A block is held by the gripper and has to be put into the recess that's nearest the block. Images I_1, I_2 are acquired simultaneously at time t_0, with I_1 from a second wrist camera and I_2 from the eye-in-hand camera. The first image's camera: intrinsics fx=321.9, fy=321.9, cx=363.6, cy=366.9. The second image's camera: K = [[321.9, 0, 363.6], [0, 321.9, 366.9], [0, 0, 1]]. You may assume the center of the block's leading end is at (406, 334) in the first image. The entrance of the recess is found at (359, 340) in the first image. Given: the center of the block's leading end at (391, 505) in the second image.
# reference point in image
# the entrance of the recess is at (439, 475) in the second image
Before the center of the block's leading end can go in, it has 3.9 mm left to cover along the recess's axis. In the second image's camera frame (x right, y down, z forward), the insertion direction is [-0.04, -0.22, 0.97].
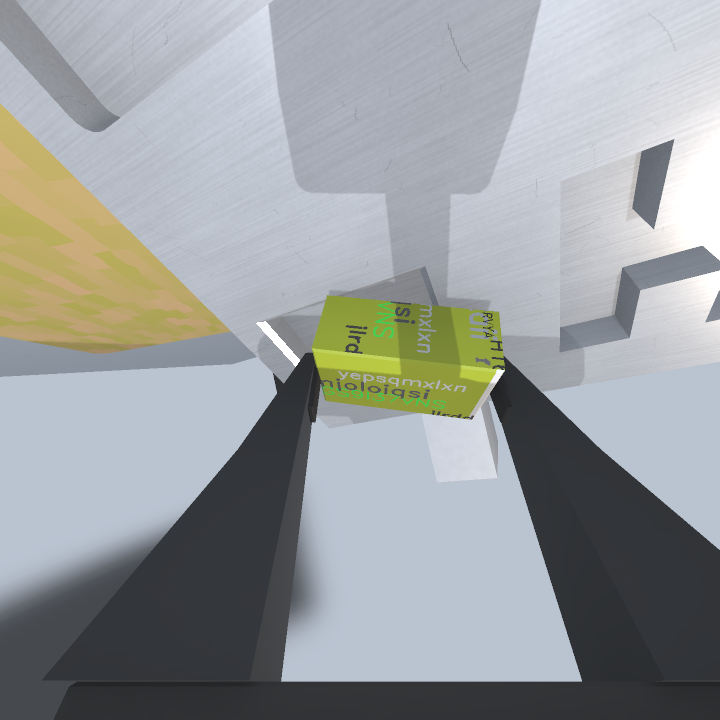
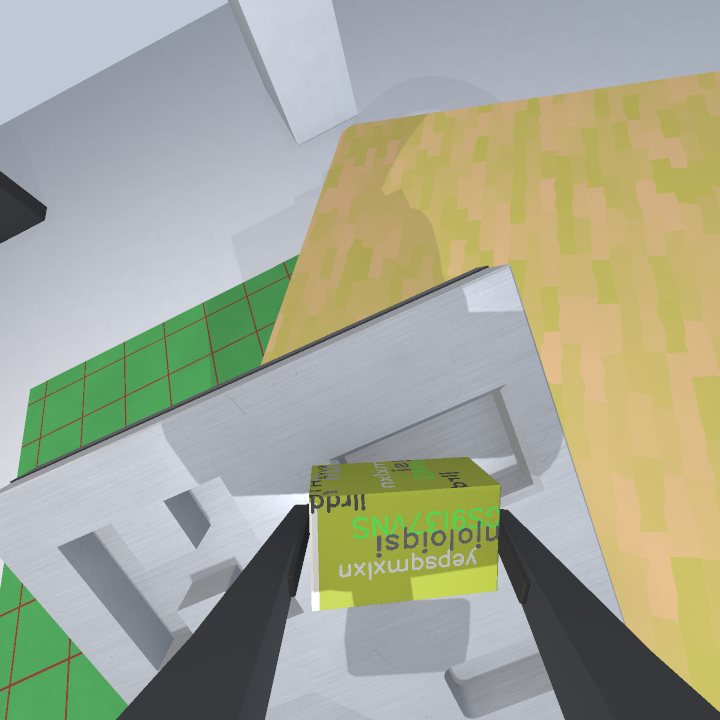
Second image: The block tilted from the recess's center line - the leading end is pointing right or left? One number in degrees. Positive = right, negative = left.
-7
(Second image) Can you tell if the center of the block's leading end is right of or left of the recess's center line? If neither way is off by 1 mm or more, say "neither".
Left
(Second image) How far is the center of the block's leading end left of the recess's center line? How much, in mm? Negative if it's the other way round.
+17.6
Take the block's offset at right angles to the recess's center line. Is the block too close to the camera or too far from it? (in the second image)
Too far
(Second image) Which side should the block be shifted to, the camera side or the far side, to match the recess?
The camera side, 2.5 mm.
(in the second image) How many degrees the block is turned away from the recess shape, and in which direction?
24° clockwise
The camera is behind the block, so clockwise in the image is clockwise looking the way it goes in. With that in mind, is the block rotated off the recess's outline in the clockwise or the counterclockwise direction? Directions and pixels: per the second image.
It's rotated off in the clockwise direction.
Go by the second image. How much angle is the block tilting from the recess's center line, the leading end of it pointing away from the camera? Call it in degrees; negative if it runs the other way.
+5
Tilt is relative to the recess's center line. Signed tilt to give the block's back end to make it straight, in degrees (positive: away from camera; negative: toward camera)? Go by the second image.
+5°
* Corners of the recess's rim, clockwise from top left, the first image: (264, 325), (420, 274), (449, 355), (317, 385)
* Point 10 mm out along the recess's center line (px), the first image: (356, 361)
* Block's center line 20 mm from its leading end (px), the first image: (400, 387)
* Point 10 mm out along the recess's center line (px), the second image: (448, 494)
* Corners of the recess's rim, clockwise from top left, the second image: (337, 462), (502, 391), (537, 487), (383, 550)
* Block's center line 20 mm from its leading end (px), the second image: (408, 546)
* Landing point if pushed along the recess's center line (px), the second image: (390, 498)
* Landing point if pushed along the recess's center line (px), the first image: (406, 326)
